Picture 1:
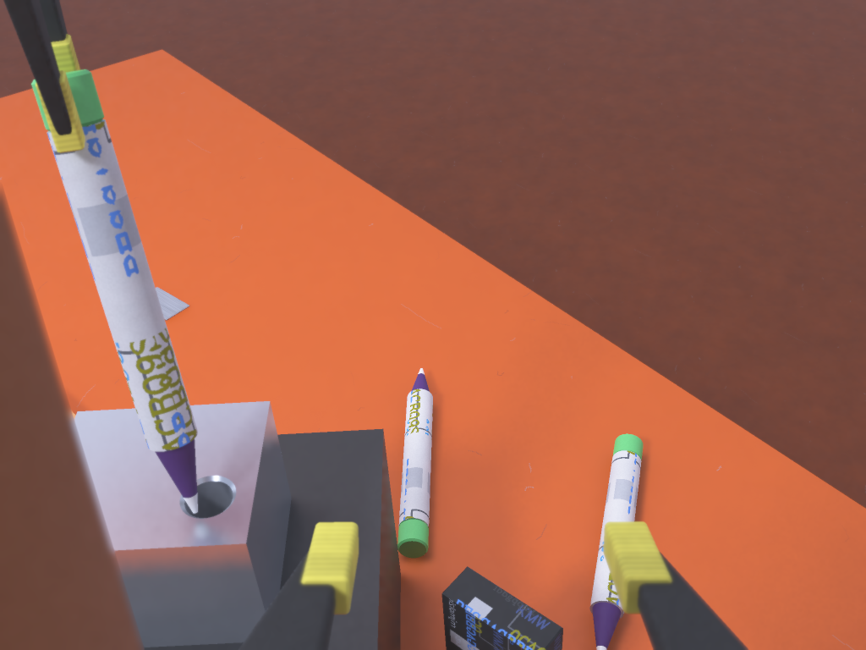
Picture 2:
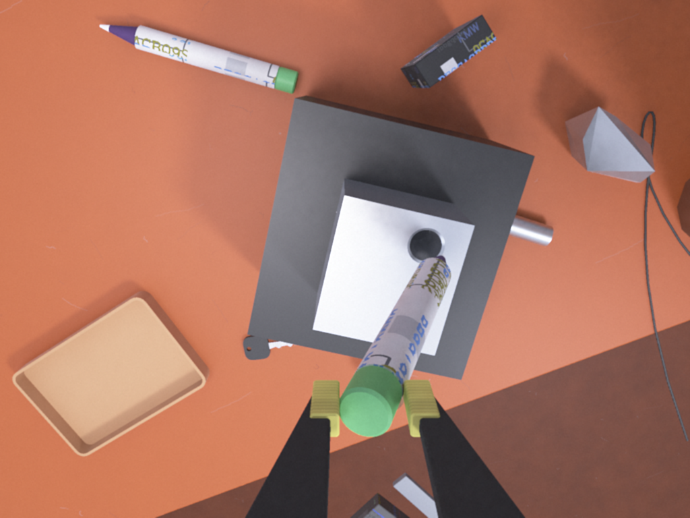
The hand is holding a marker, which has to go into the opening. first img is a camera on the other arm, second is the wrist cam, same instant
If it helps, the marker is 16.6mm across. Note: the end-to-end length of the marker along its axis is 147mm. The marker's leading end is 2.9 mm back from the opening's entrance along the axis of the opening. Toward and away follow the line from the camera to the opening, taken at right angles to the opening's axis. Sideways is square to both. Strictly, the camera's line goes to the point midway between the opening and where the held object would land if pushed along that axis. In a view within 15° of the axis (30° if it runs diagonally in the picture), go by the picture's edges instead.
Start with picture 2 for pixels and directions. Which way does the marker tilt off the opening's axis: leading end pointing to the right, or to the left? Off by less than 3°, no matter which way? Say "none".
right

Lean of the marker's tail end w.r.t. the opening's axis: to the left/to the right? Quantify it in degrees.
17° left

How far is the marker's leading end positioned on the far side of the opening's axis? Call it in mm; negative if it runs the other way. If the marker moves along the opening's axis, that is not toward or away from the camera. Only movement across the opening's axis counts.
8
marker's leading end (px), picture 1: (195, 512)
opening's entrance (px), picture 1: (208, 496)
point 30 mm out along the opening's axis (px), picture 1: (189, 436)
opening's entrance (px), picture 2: (426, 246)
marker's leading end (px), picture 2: (442, 255)
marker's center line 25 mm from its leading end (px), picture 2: (434, 271)
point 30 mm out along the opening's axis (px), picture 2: (434, 263)
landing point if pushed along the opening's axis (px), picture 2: (442, 253)
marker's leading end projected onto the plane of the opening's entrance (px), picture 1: (197, 517)
